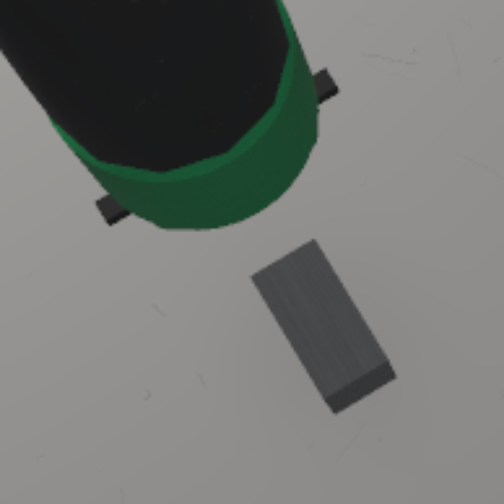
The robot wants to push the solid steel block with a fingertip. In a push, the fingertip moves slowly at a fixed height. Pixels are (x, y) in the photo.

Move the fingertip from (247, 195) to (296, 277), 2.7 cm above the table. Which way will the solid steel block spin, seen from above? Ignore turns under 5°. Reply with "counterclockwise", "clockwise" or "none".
none

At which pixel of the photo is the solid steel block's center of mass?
(324, 327)

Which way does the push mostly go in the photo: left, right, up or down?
down
